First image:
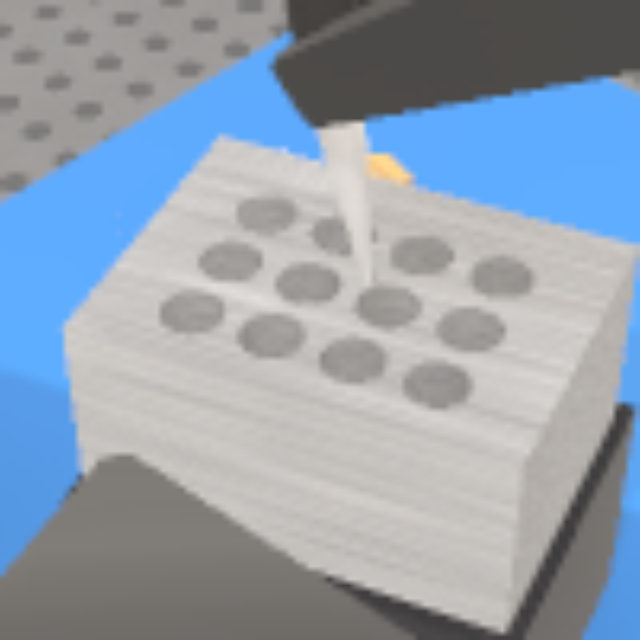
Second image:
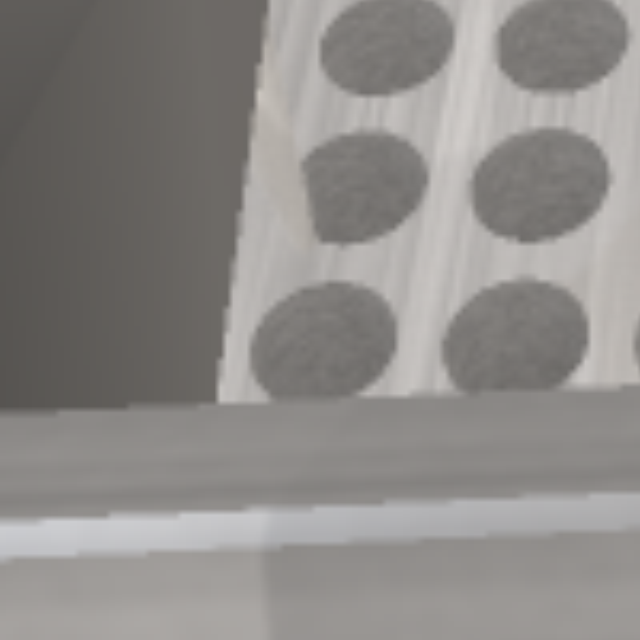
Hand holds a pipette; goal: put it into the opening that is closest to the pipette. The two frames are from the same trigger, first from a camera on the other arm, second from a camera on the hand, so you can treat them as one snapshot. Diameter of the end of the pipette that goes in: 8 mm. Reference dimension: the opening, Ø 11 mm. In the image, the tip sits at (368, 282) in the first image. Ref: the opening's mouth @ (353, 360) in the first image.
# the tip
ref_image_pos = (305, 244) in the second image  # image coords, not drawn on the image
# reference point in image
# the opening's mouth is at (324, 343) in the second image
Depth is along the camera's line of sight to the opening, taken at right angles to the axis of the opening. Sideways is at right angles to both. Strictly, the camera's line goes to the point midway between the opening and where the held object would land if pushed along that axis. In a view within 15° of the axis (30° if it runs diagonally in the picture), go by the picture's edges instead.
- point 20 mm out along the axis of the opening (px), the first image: (354, 261)
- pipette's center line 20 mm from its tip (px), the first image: (349, 178)
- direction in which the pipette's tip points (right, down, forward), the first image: [0.15, 0.67, 0.72]
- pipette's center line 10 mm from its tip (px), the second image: (269, 145)
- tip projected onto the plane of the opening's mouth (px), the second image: (347, 359)
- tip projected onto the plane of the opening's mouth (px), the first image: (366, 354)
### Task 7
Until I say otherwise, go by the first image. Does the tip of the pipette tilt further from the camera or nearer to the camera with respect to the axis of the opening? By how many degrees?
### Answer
0.8 deg further
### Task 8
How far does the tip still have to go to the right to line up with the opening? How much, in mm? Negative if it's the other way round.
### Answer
-2.1
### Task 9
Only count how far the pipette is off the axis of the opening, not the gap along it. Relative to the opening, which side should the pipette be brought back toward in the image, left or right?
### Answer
Left
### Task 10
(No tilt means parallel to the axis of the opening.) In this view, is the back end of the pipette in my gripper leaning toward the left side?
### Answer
Yes
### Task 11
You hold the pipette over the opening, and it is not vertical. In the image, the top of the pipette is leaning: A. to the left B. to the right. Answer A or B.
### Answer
A
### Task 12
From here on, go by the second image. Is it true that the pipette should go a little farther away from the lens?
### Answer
Yes
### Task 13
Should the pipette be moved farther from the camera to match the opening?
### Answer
Yes
